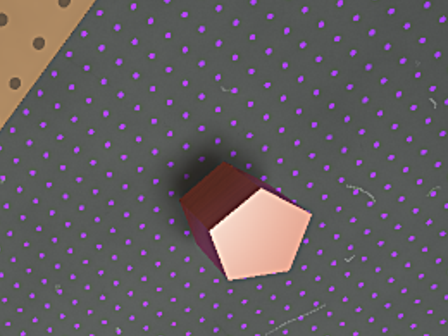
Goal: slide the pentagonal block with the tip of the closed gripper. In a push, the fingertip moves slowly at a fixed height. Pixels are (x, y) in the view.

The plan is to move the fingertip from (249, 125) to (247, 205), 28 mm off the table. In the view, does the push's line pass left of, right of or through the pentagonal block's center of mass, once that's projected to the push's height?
Through it

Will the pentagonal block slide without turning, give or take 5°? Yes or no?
Yes
